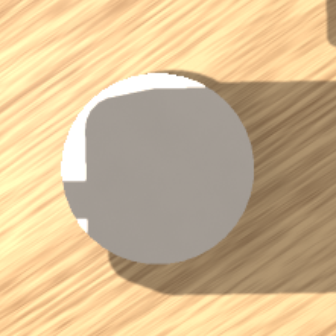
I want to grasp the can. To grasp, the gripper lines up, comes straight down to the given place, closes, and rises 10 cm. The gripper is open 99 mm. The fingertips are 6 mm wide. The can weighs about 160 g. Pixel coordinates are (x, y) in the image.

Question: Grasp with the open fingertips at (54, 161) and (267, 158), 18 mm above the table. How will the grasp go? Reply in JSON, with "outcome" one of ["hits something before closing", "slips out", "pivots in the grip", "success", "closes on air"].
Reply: {"outcome": "success"}
